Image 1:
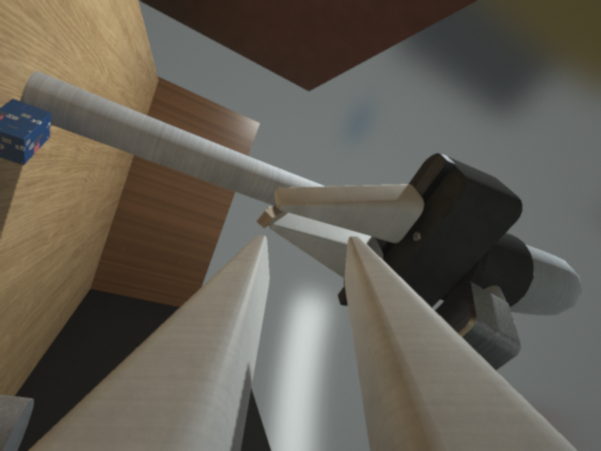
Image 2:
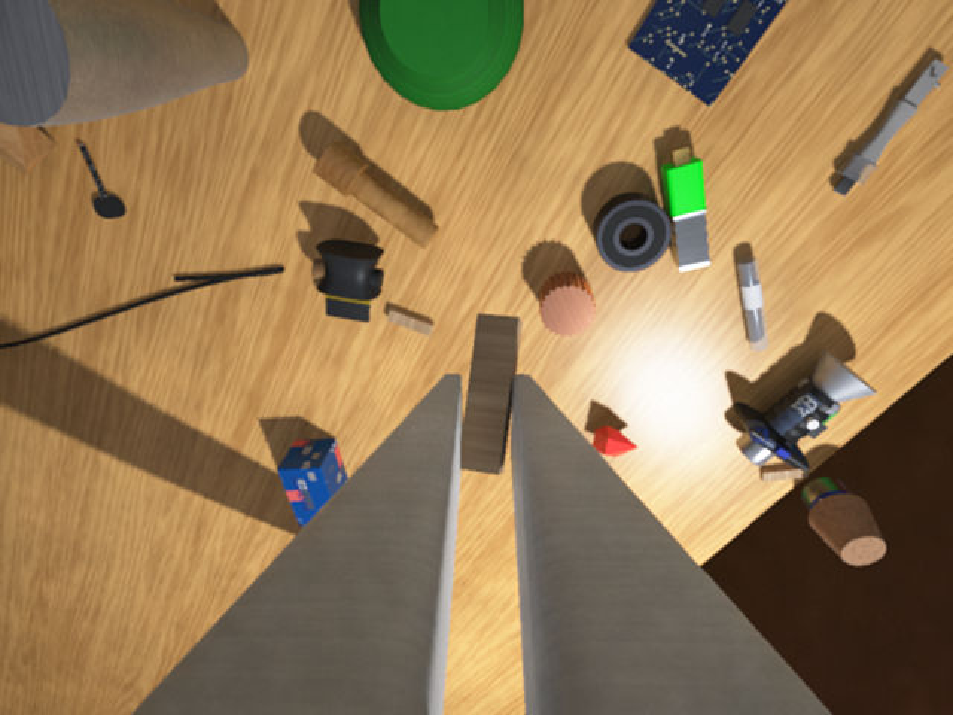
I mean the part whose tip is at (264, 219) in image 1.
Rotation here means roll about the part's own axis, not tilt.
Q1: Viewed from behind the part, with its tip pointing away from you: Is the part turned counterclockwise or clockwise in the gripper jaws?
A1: Counterclockwise
